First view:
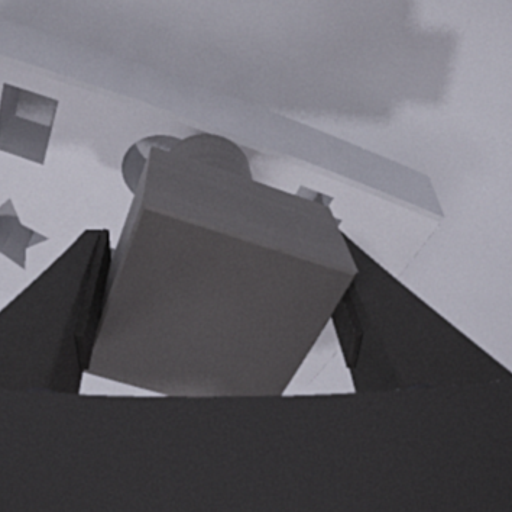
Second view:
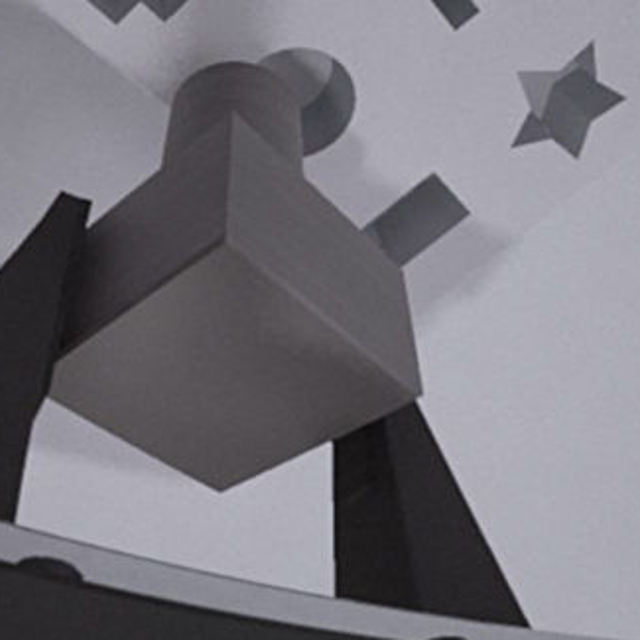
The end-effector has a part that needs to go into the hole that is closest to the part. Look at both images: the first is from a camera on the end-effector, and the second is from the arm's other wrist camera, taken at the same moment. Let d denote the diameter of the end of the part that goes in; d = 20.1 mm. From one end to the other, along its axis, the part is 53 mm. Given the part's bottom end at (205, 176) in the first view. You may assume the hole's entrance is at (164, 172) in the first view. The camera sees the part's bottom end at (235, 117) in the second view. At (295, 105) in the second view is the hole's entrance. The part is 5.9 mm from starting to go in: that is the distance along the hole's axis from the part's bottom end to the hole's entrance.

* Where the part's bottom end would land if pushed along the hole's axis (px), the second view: (230, 101)
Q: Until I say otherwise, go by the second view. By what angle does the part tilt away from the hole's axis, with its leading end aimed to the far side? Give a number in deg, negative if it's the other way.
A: -3
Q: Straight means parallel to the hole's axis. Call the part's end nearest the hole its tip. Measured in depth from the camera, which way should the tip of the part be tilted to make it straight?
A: Away from the camera
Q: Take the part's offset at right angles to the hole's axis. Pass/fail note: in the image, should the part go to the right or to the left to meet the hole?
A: To the right
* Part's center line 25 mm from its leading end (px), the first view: (208, 232)
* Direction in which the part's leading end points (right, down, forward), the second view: [-0.03, -0.75, 0.66]
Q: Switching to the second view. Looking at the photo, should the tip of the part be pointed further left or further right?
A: It should be pointed further left.
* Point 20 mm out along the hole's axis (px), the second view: (322, 165)
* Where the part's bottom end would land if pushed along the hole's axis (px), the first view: (207, 161)
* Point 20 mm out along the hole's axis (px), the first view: (151, 226)
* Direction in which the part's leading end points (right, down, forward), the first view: [0.01, -0.48, 0.88]
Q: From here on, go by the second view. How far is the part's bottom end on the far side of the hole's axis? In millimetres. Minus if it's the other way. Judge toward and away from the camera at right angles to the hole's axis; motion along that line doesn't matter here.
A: -5
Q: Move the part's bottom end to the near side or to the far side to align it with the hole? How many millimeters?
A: 5 mm to the far side
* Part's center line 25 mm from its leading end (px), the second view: (229, 221)
